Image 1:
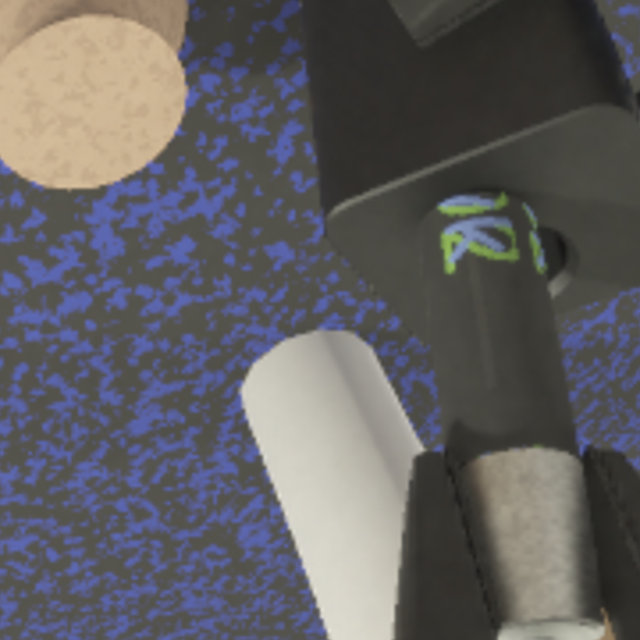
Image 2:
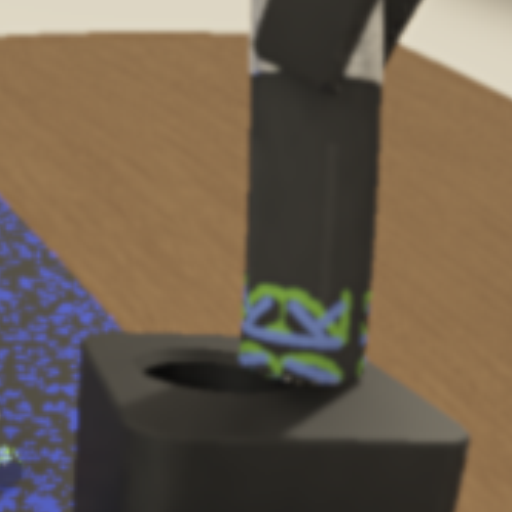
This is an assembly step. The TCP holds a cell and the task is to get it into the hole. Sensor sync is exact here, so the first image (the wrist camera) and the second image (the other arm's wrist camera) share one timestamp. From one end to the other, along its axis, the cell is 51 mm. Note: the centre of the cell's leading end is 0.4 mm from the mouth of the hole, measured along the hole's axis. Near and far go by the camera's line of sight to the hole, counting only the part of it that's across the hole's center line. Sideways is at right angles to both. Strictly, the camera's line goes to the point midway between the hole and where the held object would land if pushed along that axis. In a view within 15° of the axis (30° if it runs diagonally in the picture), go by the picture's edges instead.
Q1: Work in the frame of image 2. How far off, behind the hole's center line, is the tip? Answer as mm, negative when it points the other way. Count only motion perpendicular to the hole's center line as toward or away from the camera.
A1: +4.0

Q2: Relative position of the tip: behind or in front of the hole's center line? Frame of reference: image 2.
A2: behind
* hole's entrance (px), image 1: (509, 270)
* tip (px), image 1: (475, 228)
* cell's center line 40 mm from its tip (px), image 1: (523, 547)
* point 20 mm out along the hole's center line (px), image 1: (536, 408)
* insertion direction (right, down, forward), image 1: [0.01, -0.88, 0.47]
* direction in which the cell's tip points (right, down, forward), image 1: [0.01, -0.90, 0.44]
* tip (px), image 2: (301, 367)
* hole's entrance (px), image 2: (213, 368)
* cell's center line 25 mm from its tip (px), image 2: (314, 145)
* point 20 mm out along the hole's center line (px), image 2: (227, 187)
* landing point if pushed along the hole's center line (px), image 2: (300, 370)
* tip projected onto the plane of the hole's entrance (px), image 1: (475, 226)
